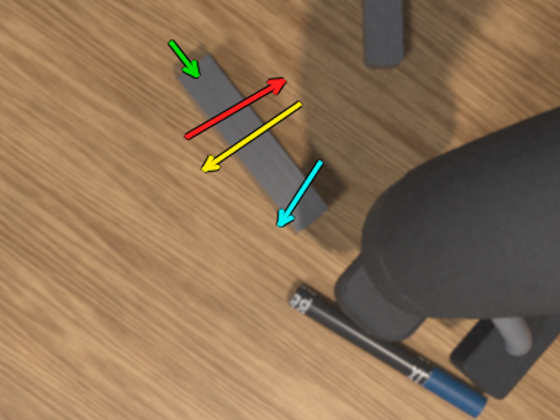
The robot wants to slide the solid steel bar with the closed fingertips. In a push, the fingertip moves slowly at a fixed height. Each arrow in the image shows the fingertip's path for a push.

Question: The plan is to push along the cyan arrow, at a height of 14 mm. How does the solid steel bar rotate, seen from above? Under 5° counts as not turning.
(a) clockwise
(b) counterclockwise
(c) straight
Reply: a
